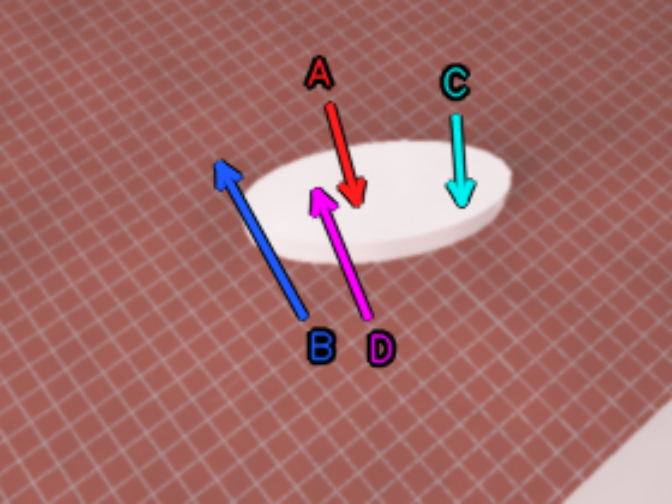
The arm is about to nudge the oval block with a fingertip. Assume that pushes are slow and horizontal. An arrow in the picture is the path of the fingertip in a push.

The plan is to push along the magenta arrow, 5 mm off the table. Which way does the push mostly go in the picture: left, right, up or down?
up

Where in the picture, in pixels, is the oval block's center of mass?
(377, 201)

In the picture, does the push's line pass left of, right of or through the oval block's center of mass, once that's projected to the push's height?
Left of it

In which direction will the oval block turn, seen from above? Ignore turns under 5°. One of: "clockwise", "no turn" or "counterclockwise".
clockwise
